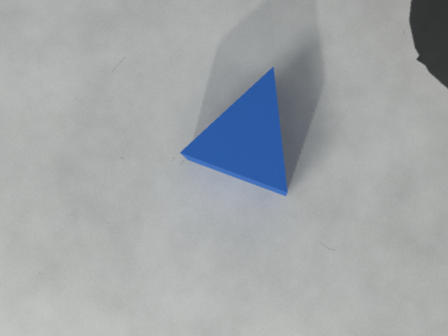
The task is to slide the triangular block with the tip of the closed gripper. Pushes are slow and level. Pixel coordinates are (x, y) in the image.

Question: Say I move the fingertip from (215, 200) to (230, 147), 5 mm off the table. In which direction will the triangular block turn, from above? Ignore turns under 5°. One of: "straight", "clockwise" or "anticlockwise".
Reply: clockwise
